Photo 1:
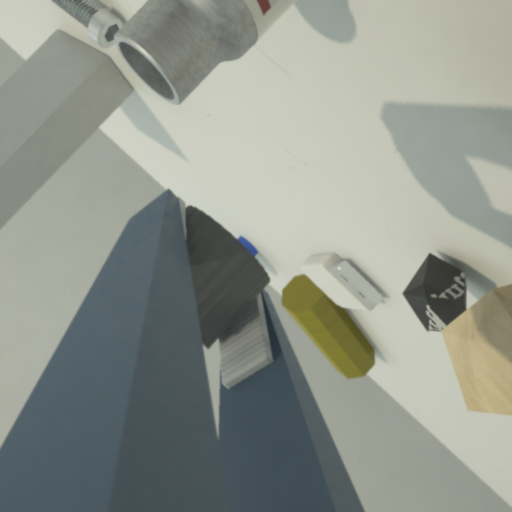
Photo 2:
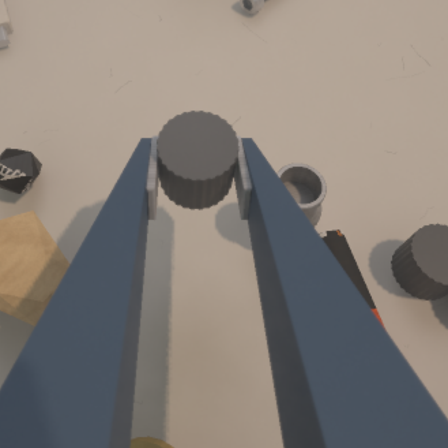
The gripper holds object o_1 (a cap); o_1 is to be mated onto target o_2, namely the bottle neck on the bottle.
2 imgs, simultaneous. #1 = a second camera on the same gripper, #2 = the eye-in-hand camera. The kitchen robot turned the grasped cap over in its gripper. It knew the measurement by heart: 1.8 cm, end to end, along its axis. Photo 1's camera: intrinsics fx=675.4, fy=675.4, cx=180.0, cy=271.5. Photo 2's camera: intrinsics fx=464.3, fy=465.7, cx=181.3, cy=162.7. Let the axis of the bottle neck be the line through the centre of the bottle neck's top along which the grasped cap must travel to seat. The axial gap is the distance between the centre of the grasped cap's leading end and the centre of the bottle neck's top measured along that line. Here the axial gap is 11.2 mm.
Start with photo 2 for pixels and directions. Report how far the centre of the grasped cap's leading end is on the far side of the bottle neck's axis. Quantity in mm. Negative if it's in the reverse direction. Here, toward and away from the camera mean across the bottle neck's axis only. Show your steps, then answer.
Photo 2: leading end at (195, 176), bottle neck at (300, 184)
Photo 1: leading end at (228, 243), bottle neck at (146, 71)
Let g be the gap along the axis, d the offset away from photo 2's camera, and s the offset to the right in photo 2
s ≈ -31.9 mm
In photo 2 it looks -10.3 mm out along the axis: 0.52 g + 0.84 d + 0.17 s = -10.3
In photo 1 it looks 11.6 mm out along the axis: 0.97 g + 0.21 d - 0.11 s = 11.6
Solving: g = 11.1 mm, d = -12.7 mm
Answer: -12.7

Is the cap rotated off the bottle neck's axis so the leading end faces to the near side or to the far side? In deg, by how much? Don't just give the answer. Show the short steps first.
If it were straight, the cap would be seen about 30° from end-on
It's seen about 29° from end-on
Its back end leans 30 - 29 = 1° to the near side, so its leading end points to the far side
Answer: Far side, 1°
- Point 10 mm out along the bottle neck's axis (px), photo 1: (108, 110)
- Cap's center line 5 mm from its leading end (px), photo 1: (211, 262)
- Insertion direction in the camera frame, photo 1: [0.68, -0.73, 0.06]
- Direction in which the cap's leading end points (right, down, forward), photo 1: [0.68, -0.73, 0.08]
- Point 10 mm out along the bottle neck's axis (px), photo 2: (307, 169)
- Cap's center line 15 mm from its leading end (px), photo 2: (197, 149)
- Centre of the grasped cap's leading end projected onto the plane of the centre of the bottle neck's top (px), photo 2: (195, 193)
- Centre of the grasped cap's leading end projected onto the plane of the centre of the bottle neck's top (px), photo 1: (266, 203)
